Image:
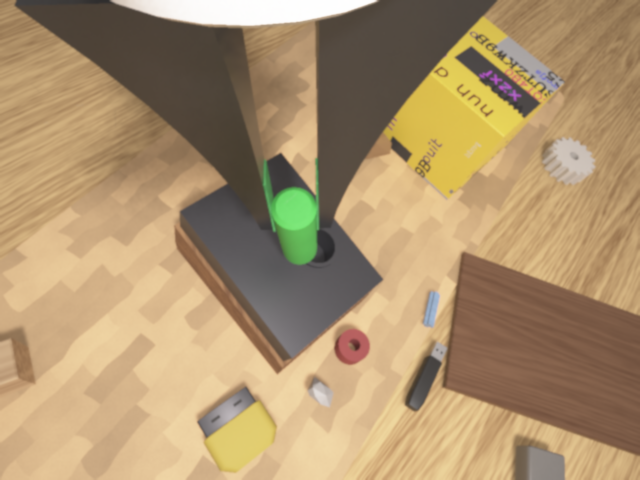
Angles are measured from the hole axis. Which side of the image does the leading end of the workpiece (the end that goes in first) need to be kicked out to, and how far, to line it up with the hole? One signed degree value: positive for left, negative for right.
16°

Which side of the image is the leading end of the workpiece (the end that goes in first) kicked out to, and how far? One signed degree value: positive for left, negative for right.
-16°

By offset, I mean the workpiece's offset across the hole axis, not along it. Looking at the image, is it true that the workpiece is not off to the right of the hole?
Yes

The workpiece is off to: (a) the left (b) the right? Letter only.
a

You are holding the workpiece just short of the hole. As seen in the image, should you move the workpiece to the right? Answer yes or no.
Yes

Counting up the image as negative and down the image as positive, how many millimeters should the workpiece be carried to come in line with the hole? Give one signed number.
-9.5 mm

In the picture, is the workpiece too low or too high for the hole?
It's too low in the picture.

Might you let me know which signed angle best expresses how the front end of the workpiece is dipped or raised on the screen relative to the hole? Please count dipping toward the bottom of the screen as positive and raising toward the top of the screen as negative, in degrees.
-3°

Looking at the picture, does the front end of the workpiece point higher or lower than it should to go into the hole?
higher
